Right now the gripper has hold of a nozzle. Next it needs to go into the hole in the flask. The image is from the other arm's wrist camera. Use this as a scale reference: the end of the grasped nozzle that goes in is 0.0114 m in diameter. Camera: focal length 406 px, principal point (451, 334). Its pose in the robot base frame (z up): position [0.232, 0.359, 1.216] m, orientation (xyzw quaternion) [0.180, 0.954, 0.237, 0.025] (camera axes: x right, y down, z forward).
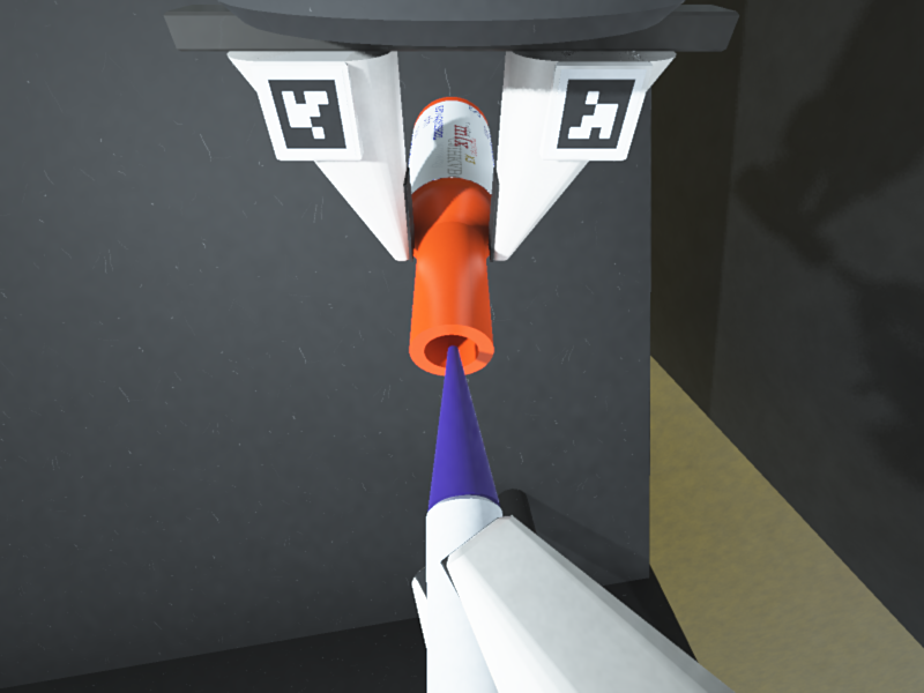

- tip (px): (453, 349)
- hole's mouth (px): (451, 352)
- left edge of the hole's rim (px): (424, 352)
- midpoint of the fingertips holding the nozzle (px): (454, 547)
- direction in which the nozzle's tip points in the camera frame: [-0.05, -0.68, 0.73]

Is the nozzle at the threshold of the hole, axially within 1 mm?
yes
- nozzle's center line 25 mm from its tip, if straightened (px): (453, 457)

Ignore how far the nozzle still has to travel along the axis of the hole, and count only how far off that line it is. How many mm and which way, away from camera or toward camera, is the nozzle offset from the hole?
1 mm toward the camera.

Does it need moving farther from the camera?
Yes.

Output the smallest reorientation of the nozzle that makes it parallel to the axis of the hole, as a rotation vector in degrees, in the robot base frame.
[-5, 5, -1]

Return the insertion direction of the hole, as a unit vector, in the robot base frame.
[-0.17, -0.34, -0.92]

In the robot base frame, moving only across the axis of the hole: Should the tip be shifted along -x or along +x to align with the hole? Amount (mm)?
1 mm +x

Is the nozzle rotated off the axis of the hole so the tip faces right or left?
left

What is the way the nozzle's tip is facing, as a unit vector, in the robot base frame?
[-0.09, -0.26, -0.96]

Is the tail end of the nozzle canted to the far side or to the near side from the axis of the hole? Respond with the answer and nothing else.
near side

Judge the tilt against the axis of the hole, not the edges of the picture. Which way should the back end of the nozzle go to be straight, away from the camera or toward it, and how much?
Away from the camera, 7 degrees.

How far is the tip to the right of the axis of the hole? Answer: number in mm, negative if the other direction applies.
0
